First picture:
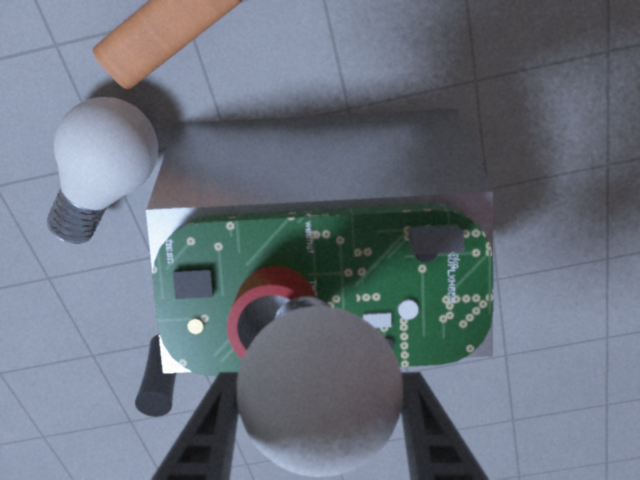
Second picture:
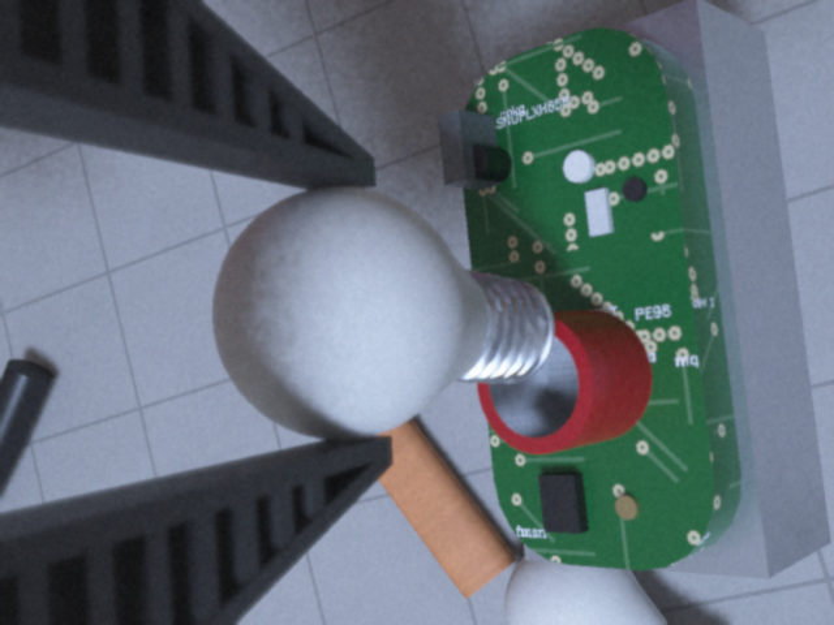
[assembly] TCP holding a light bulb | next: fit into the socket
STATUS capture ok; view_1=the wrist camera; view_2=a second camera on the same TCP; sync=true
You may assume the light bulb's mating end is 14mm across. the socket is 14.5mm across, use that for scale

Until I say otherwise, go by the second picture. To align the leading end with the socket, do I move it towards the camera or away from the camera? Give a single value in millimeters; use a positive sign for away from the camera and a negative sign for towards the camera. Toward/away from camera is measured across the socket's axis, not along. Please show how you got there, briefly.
The second picture: leading end at (513, 331), socket at (531, 383)
The first picture: leading end at (305, 327), socket at (271, 328)
Let g be the gap along the axis, d the offset away from the second picture's camera, and s the offset downward in the second picture
s ≈ -7.0 mm
In the second picture it looks 1.4 mm out along the axis: 0.59 g + 0.81 d + 0.04 s = 1.4
In the first picture it looks -1.5 mm out along the axis: 0.34 g - 0.91 d + 0.22 s = -1.5
Solving: g = 1.9 mm, d = 0.7 mm
Answer: -0.7
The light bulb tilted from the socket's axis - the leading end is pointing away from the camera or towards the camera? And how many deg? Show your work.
If it were straight, the light bulb would be seen about 37° from end-on
It's seen about 37° from end-on
Its tail end leans 37 - 37 = 0°
Answer: 0 deg
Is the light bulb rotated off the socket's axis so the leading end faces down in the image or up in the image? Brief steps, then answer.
Leading end at (513, 331)
30 mm back along its center line: (344, 313)
If it were straight, that would be at (345, 341)
The difference has a component of 27.7 px up in the image
At about 9.29 px/mm, that's 27.7 / 9.29 = 3.0 mm
Its tail end leans asin(3.0 / 30) = 6° that way, so its leading end points down in the image
Answer: Down
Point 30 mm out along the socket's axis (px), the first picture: (259, 389)
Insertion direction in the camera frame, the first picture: [0.00, -0.22, 0.98]
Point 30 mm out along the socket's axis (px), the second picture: (368, 404)
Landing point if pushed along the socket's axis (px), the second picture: (522, 330)
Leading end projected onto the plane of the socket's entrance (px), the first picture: (305, 324)
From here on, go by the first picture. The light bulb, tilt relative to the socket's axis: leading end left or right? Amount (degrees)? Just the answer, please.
6 deg left
